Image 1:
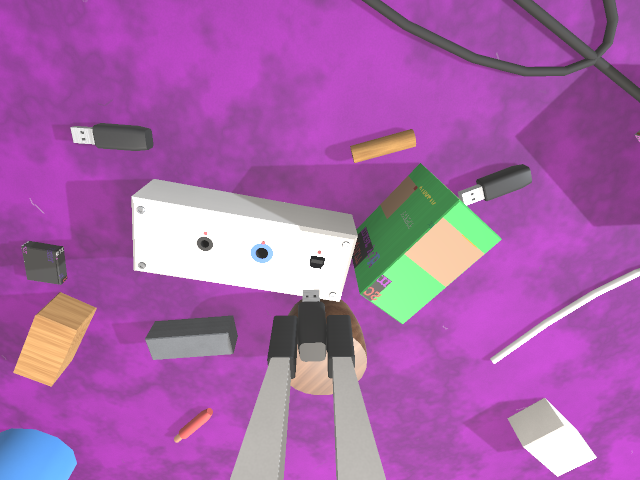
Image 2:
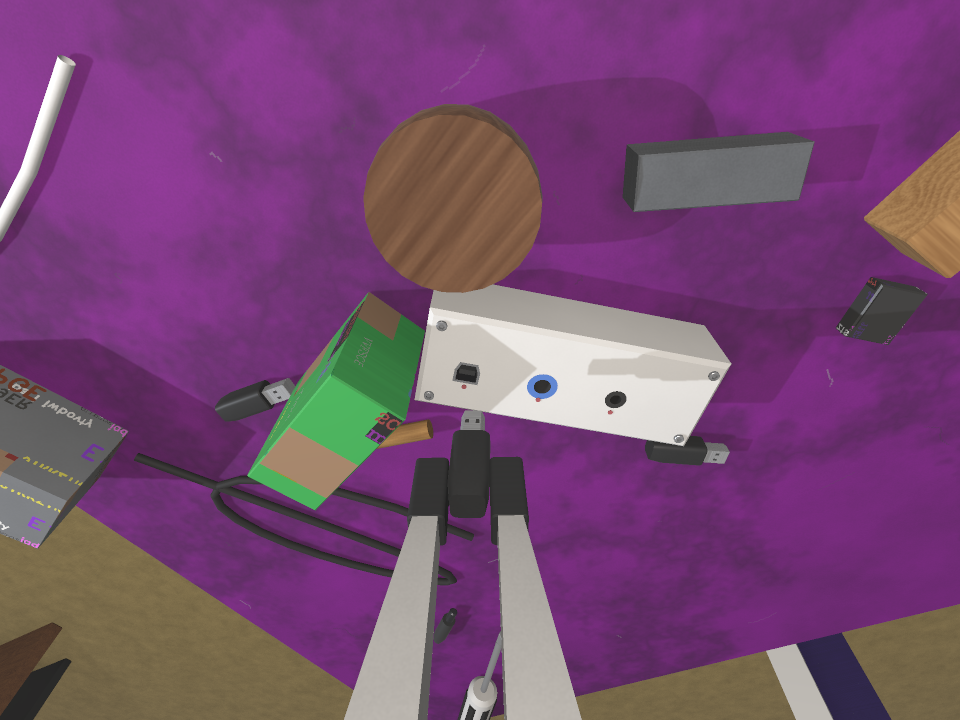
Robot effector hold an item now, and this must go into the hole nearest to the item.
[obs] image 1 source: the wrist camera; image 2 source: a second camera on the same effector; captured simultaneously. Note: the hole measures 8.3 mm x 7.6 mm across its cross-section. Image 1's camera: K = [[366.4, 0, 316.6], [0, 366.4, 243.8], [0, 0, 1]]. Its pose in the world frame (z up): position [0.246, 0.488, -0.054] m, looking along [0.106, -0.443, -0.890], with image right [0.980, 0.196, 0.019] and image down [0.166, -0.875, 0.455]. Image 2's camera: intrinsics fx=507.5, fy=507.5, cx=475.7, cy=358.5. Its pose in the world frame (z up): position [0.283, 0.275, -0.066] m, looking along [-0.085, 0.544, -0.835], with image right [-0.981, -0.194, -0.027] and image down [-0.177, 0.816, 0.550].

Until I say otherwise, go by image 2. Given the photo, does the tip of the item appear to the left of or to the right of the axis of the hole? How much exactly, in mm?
3.3 mm right
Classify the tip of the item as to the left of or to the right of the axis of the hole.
Right
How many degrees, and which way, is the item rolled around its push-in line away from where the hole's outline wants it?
12.3° counterclockwise.
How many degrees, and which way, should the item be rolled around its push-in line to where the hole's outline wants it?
12.3° clockwise.
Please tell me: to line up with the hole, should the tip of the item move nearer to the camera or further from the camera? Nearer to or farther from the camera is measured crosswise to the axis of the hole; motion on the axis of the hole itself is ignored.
Further
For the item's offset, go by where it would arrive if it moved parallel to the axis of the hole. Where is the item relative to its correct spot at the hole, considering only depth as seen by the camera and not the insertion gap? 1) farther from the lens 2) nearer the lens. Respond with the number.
2
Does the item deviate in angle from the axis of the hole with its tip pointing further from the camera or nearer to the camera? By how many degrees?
0.2° nearer
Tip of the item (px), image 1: (311, 295)
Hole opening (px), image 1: (316, 262)
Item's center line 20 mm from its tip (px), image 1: (311, 322)
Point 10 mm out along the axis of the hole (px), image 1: (317, 271)
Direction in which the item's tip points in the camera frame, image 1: [-0.03, -0.45, 0.89]
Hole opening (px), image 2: (467, 373)
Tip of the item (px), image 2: (473, 418)
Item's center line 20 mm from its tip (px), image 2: (470, 459)
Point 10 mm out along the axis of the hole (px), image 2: (466, 388)
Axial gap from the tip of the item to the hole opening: 29.4 mm
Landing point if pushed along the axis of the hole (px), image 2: (475, 369)
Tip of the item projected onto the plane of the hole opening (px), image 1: (310, 265)
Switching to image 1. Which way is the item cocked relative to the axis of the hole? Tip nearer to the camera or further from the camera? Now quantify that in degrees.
0.2° further
